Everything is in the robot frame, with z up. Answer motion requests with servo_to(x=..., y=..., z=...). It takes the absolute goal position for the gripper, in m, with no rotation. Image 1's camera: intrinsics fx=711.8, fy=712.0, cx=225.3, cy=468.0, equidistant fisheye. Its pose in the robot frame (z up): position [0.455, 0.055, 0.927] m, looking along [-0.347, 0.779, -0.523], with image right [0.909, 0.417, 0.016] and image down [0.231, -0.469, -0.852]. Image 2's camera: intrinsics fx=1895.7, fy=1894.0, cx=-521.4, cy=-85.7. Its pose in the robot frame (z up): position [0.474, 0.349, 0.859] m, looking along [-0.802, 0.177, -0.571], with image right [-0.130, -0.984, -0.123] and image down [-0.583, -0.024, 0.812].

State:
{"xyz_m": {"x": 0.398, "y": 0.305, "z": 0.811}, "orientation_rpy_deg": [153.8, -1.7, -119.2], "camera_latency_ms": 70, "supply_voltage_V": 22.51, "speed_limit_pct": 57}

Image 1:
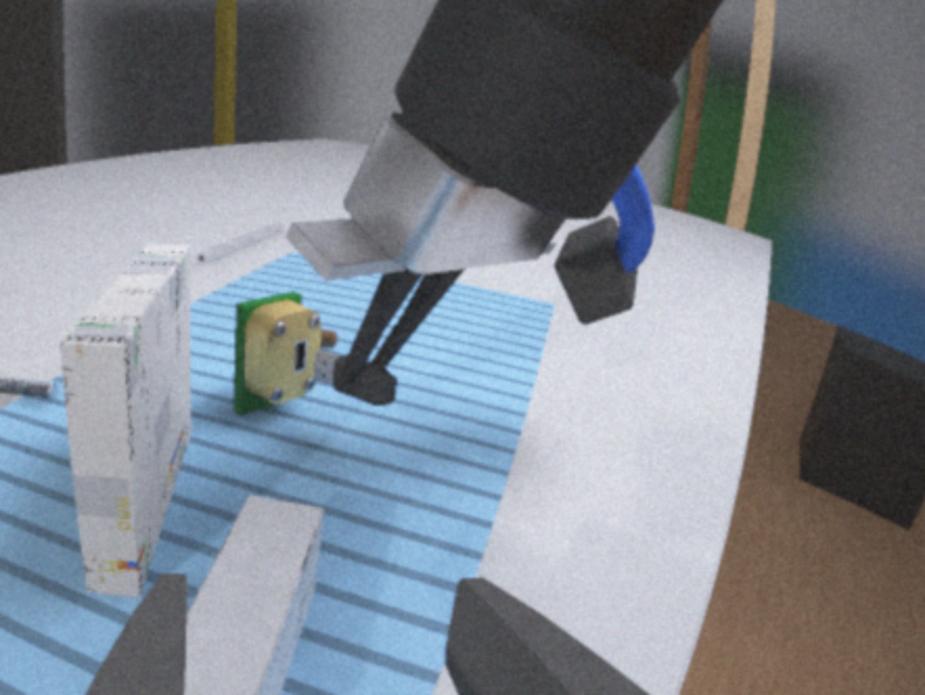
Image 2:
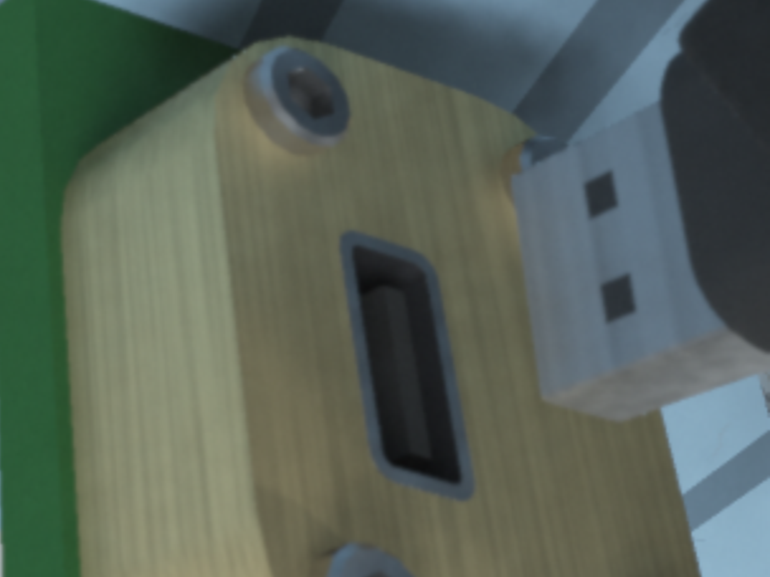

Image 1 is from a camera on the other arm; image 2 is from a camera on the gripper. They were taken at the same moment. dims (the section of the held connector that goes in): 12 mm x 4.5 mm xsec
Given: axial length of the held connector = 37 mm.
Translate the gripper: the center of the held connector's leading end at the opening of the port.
servo_to(x=0.389, y=0.310, z=0.811)

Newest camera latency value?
70 ms
